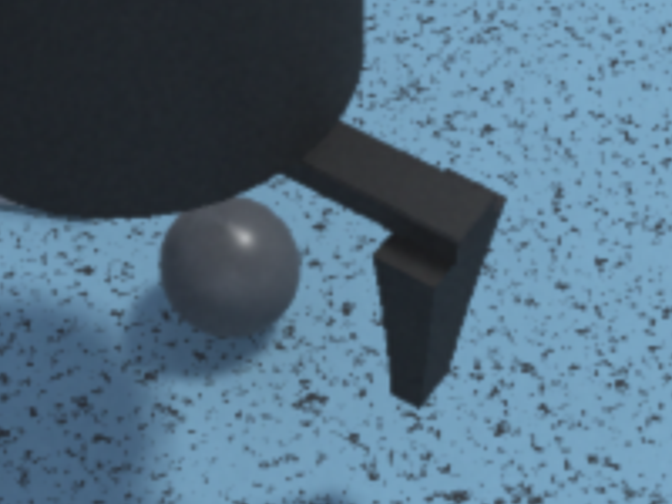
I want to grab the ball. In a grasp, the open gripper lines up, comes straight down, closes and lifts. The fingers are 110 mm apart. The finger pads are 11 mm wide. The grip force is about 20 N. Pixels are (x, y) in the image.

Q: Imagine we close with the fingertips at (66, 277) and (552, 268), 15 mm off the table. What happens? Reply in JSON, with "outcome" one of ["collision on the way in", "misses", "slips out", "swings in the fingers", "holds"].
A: {"outcome": "holds"}
